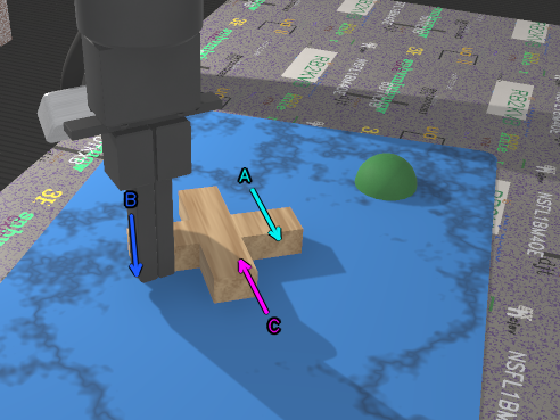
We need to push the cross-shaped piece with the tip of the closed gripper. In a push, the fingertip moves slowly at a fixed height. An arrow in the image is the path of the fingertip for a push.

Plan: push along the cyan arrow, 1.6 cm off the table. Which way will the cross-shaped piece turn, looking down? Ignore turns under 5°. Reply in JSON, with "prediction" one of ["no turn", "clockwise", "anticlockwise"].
{"prediction": "clockwise"}

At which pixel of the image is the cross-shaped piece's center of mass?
[215, 240]

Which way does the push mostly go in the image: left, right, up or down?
down

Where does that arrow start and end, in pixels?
From [252, 189] to [278, 238]
